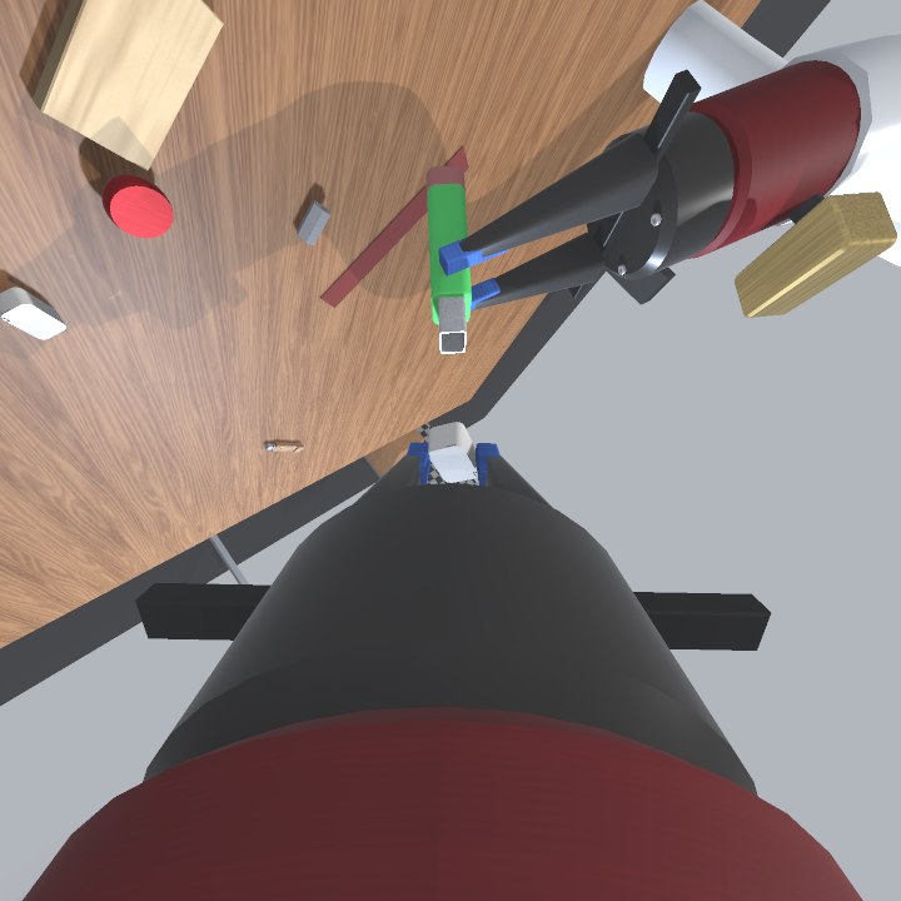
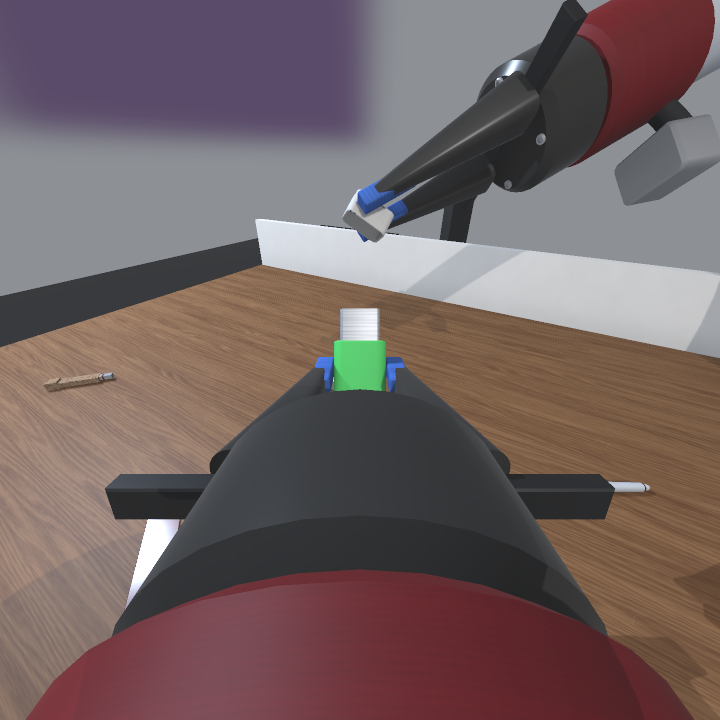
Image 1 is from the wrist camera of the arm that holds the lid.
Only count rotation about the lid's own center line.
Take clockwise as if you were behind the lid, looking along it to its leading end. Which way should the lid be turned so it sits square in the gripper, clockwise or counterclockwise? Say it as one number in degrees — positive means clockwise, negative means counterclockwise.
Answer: +21
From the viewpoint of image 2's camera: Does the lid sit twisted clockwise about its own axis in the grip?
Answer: Yes
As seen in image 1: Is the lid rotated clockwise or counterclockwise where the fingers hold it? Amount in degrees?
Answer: 21° counterclockwise
